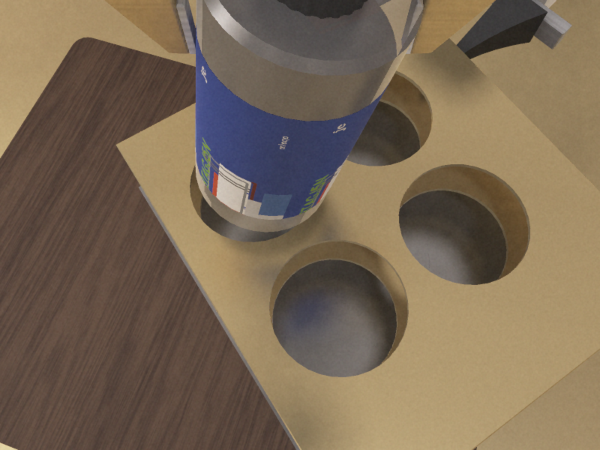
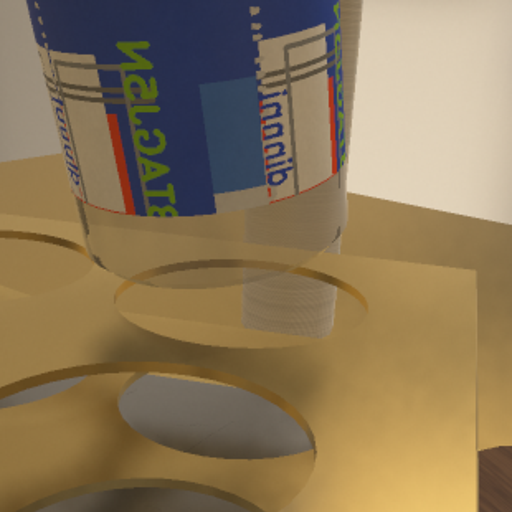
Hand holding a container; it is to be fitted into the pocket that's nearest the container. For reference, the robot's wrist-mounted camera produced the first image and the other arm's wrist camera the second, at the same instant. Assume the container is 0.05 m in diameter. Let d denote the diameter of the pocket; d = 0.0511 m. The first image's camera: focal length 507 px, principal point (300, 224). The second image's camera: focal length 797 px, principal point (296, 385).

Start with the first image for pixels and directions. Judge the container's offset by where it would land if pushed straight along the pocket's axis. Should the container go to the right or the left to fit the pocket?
It should go to the left.

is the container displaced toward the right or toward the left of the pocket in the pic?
toward the right

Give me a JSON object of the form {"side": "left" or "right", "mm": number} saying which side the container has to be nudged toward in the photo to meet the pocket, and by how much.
{"side": "left", "mm": 4.4}

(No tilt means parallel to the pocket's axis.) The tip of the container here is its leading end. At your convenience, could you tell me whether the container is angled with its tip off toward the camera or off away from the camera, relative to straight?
Away

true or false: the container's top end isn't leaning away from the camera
true

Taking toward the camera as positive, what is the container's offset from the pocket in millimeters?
3.0 mm

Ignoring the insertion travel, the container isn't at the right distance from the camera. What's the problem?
It's too close to the camera.

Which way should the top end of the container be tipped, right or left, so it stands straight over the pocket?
It should be tipped left.

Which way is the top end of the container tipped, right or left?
It's tipped right.

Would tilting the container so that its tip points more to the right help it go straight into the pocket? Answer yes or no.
yes
